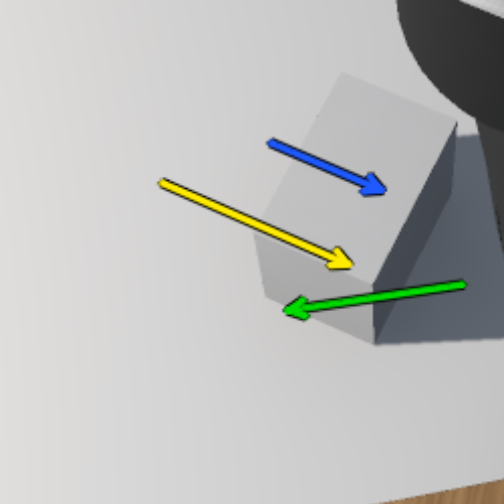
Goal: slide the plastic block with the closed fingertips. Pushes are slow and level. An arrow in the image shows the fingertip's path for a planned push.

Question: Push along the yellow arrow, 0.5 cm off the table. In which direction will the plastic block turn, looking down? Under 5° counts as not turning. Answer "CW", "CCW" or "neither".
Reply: CCW
